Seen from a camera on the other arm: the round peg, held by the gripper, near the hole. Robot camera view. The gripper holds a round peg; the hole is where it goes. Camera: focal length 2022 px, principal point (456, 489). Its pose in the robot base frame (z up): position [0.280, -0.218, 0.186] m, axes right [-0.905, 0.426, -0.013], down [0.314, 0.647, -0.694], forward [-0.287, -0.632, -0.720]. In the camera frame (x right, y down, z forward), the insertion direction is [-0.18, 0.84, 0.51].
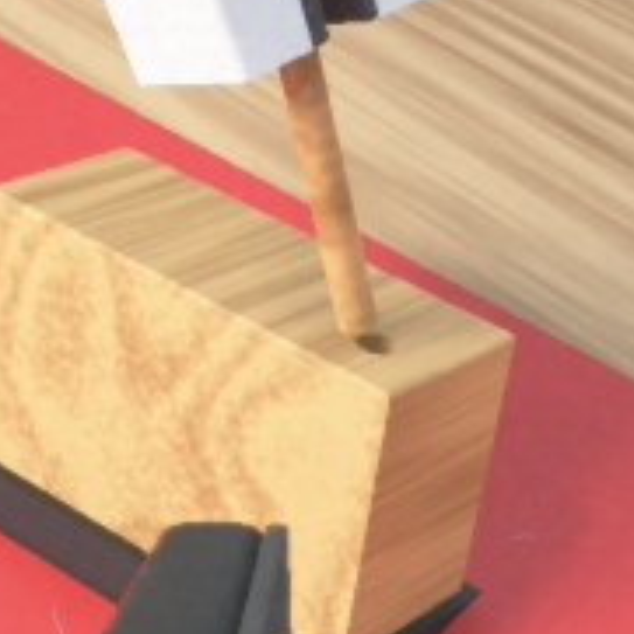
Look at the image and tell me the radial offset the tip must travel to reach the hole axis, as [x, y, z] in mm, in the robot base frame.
[-1.1, 2.5, 0.1]
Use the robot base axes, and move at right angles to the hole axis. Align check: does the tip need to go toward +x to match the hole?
no
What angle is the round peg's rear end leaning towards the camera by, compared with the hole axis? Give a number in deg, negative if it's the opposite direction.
3
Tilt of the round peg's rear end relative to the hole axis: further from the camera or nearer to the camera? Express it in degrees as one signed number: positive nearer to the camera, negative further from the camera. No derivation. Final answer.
3
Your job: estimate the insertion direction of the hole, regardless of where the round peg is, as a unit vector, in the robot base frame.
[0.28, 0.15, -0.95]
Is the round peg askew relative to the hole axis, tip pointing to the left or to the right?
right
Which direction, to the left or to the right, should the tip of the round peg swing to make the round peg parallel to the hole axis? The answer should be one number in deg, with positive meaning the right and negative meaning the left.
-20
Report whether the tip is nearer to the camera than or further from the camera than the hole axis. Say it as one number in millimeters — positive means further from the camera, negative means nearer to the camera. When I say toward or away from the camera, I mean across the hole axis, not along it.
2
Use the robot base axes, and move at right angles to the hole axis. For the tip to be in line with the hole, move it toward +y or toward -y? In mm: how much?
3 mm +y
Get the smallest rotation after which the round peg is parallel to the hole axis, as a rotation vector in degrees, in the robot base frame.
[-6, -19, -5]
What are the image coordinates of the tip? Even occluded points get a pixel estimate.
(359, 327)
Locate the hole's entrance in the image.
(376, 344)
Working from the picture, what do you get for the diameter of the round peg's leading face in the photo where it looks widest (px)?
40
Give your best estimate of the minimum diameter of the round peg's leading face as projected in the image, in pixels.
19
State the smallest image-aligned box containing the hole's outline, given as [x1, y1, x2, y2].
[355, 333, 398, 354]
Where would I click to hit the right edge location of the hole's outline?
(398, 348)
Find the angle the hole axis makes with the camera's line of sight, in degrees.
63
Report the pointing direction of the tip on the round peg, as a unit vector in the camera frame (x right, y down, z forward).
[0.17, 0.82, 0.55]
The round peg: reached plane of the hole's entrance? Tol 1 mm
yes
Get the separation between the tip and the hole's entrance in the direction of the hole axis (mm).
1
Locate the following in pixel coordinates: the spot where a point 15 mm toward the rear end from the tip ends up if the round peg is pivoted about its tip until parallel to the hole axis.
(381, 201)
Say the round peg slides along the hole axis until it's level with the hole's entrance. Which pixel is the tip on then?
(358, 333)
